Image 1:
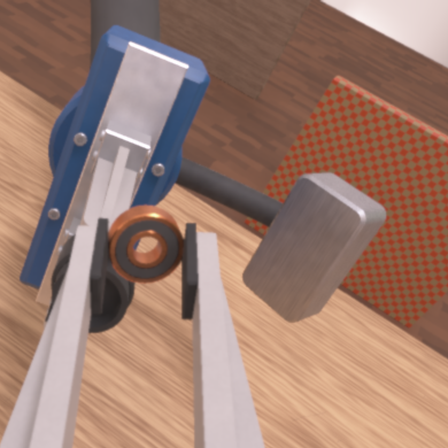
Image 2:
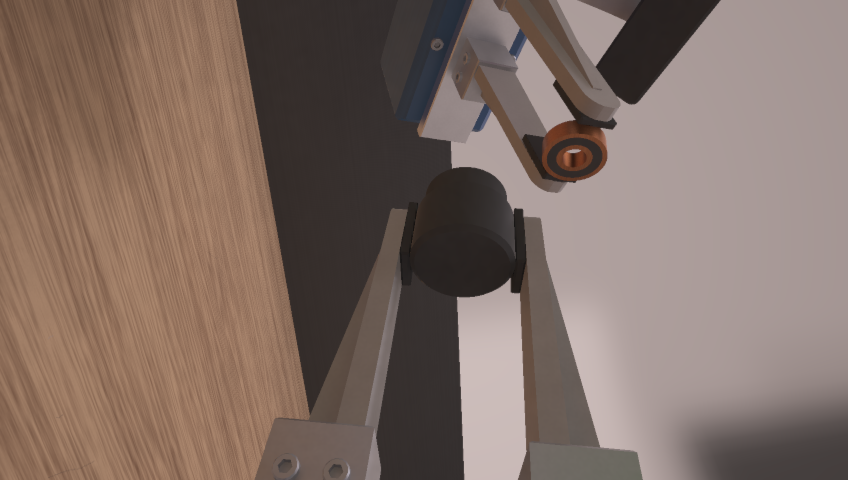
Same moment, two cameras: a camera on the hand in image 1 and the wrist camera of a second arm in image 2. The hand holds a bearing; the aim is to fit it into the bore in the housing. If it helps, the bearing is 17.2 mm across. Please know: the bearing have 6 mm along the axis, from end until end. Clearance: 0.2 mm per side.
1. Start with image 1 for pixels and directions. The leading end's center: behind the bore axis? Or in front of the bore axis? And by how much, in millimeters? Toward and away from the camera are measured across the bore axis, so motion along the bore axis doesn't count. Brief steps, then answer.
Image 1: leading end at [143, 239], bore at [89, 300]
Image 2: leading end at [574, 158], bore at [466, 200]
Let g be the gap along the axis, d the offset away from image 1's camera, and s the offset to the right in image 1
s ≈ 11.2 mm
In image 1 it looks -16.6 mm out along the axis: 0.5 g + 0.86 d - 0.06 s = -16.6
In image 2 it looks 28.6 mm across the axis (right is positive): -0.98 d + 0.22 s = 28.6
Solving: g = 14.0 mm, d = -26.7 mm
Answer: 26.7 mm in front
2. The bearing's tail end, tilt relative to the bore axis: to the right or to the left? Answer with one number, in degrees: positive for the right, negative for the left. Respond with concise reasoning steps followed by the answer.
Leading end at [143, 239]
10 mm back along its center line: [149, 258]
If it were straight, that would be at [142, 258]
The difference has a component of 6.5 px to the right
At about 4.57 px/mm, that's 6.5 / 4.57 = 1.4 mm
Its tail end leans asin(1.4 / 10) = 8° that way, so its leading end points to the left
Answer: +8
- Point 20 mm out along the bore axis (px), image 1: [80, 340]
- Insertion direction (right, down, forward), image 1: [0.08, -0.45, 0.89]
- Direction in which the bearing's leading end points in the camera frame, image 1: [-0.06, -0.45, 0.89]
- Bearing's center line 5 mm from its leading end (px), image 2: [573, 146]
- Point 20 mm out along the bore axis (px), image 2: [468, 156]
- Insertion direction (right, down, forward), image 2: [-0.10, 0.69, -0.71]
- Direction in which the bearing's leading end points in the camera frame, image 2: [-0.15, 0.78, -0.61]
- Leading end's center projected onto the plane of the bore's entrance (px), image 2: [580, 191]
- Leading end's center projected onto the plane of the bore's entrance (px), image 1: [145, 217]
